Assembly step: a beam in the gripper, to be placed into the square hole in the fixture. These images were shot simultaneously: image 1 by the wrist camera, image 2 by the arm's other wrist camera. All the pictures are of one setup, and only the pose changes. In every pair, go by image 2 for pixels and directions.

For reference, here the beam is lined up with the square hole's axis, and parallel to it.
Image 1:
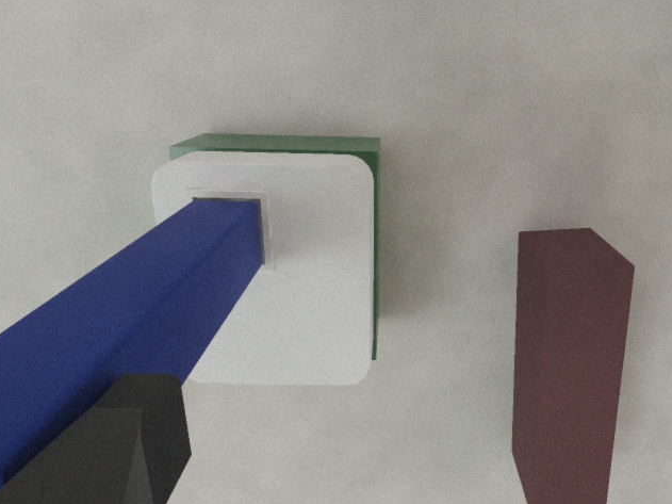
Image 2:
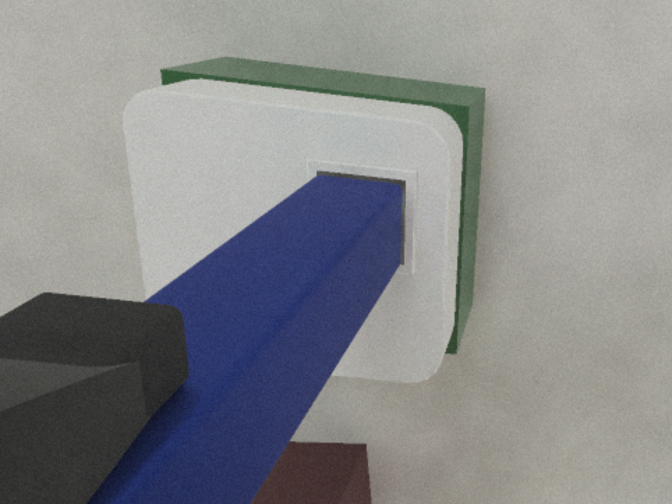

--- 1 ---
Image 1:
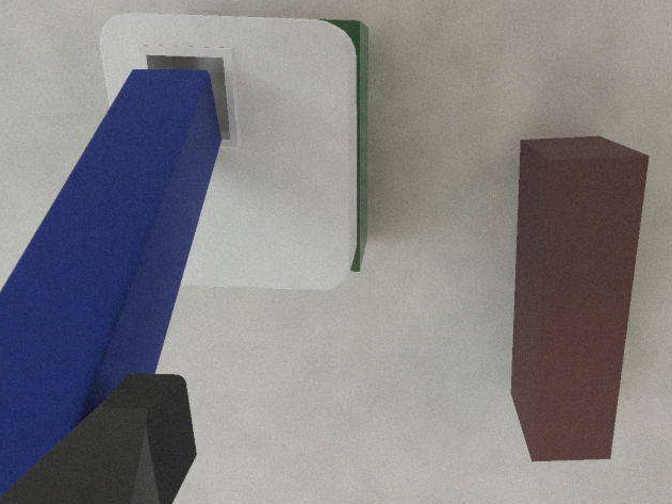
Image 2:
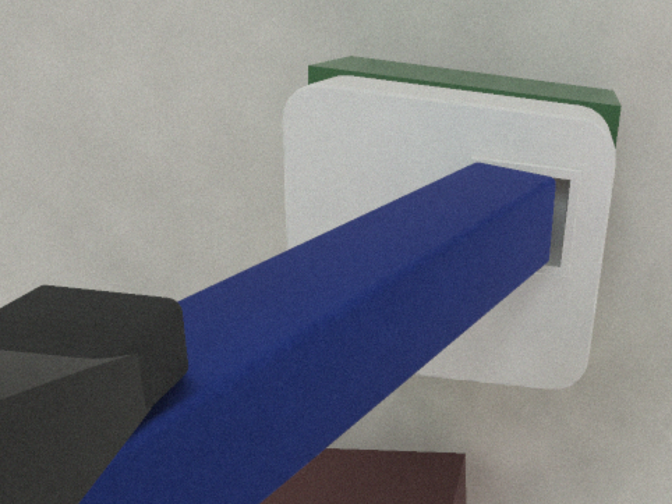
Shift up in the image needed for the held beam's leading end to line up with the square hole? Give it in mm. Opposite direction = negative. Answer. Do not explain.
-2.2
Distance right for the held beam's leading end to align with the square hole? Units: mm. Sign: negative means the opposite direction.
2.0
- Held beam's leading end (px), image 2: (511, 213)
